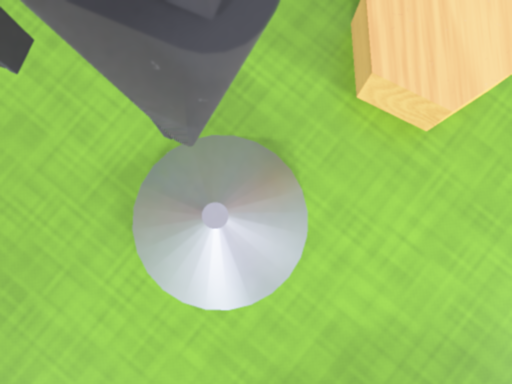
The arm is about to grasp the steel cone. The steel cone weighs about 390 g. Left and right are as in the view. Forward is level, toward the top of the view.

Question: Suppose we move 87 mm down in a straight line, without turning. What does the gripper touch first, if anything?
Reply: The steel cone
